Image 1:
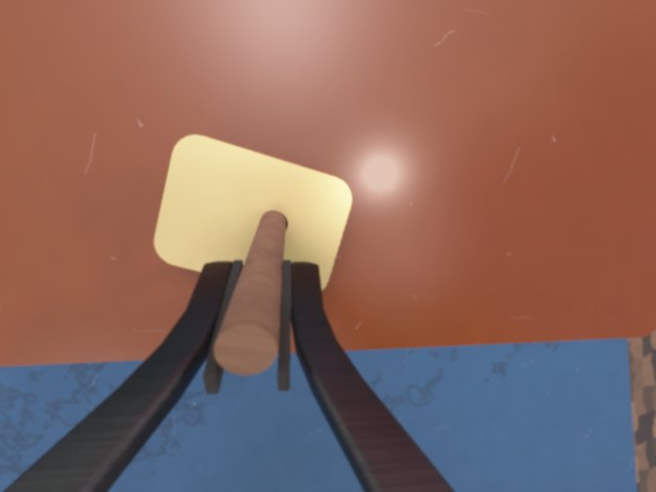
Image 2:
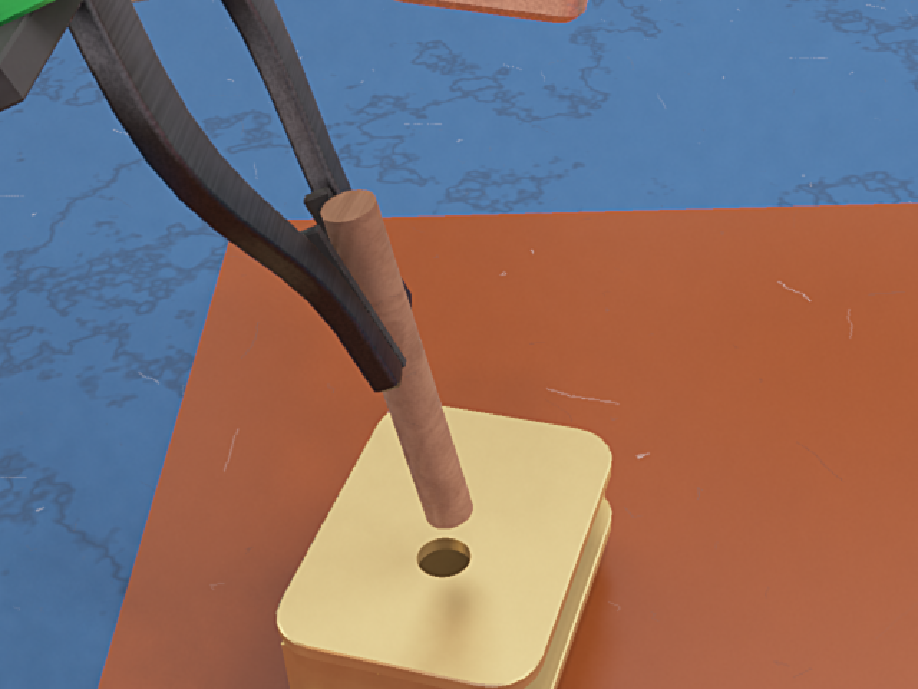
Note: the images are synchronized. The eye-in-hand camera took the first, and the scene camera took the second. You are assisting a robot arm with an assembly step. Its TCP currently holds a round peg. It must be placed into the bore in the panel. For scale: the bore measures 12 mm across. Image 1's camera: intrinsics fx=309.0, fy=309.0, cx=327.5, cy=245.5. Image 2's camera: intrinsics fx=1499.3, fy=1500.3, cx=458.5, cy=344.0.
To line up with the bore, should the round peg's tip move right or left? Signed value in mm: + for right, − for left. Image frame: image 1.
-0.1
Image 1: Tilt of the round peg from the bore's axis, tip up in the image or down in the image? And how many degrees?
Up, 10°
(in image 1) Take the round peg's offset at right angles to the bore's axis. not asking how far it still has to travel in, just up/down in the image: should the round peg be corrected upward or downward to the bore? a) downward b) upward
a
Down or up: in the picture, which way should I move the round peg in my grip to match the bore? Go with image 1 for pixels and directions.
down
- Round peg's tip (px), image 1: (273, 222)
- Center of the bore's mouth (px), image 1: (274, 224)
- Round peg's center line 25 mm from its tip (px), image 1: (268, 243)
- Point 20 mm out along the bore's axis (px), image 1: (272, 229)
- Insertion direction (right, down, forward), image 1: [-0.12, -0.18, 0.98]
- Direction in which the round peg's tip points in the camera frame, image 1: [-0.11, -0.35, 0.93]
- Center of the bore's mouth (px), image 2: (443, 557)
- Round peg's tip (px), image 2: (449, 511)
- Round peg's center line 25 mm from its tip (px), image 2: (420, 424)
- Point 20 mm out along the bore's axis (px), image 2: (437, 491)
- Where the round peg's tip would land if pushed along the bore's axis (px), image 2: (453, 557)
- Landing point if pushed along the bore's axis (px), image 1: (274, 219)
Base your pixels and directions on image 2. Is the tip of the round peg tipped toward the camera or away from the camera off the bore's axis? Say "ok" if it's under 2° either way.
ok
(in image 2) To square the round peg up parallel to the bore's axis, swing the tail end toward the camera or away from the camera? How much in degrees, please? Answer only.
Toward, 1°
